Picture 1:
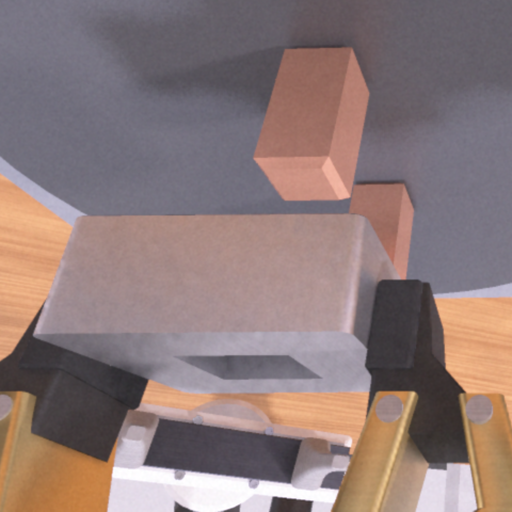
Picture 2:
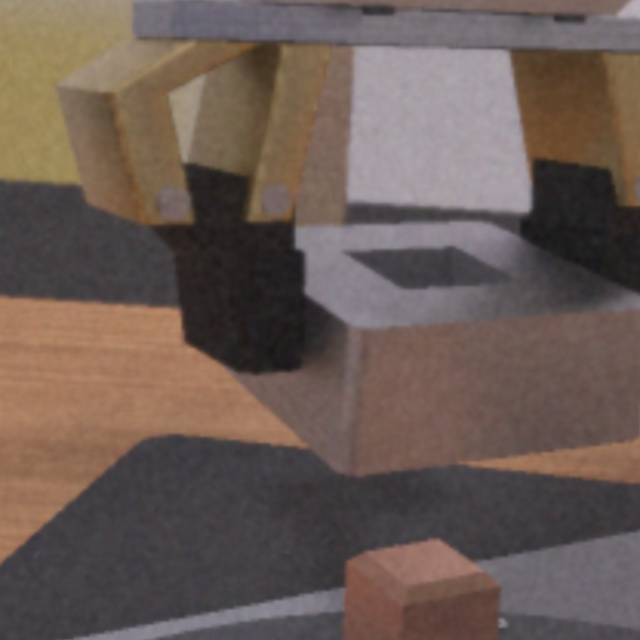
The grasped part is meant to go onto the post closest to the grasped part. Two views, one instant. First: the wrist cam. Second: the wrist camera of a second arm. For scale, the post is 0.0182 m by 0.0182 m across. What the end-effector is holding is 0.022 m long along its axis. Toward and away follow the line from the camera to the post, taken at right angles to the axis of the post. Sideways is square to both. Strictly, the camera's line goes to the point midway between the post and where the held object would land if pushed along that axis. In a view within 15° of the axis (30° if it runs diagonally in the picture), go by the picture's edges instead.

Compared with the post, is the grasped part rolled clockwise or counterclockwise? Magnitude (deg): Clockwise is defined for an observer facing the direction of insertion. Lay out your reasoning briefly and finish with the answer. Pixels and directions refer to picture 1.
Across its leading end, its midline runs from (151, 268) to (395, 266)
Matched to the post, that would run from (153, 269) to (394, 265)
So it's rolled about 2° clockwise
Final answer: clockwise, 2°
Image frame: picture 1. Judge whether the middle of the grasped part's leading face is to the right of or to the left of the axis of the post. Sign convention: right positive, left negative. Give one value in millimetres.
-2.0
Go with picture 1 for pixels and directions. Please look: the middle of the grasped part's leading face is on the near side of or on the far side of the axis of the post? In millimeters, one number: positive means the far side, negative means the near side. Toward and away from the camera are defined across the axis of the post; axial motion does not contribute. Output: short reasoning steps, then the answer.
Picture 1: leading end at (273, 267), post at (302, 185)
Picture 2: leading end at (417, 395), post at (423, 561)
Let g be the gap along the axis, d the offset away from picture 1's camera, and s the offset to the right in picture 1
s ≈ -2.0 mm
In picture 1 it looks 18.9 mm out along the axis: 0.86 g + 0.52 d = 18.9
In picture 2 it looks 26.0 mm out along the axis: 0.92 g - 0.39 d + 0.04 s = 26.0
Solving: g = 25.7 mm, d = -6.2 mm
Final answer: -6.2
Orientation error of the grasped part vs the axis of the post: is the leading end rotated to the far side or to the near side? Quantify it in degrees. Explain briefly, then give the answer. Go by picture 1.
If it were straight, the grasped part would be seen about 66° from end-on
It's seen about 70° from end-on
Its rear end leans 70 - 66 = 4° to the far side, so its leading end points to the near side
Final answer: near side, 4°
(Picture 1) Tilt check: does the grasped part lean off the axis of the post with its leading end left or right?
left
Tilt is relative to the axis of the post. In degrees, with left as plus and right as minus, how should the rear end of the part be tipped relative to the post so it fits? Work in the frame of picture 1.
+2°
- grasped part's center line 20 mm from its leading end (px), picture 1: (255, 359)
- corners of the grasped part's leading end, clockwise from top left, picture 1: (69, 214), (365, 212), (416, 304), (208, 306)
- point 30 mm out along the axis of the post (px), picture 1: (276, 296)
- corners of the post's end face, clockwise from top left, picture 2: (364, 552), (438, 539), (484, 571), (408, 586)
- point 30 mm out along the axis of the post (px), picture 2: (434, 381)
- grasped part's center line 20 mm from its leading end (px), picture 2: (429, 277)
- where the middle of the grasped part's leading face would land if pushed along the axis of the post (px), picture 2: (408, 546)
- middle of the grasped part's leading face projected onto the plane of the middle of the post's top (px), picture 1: (296, 170)
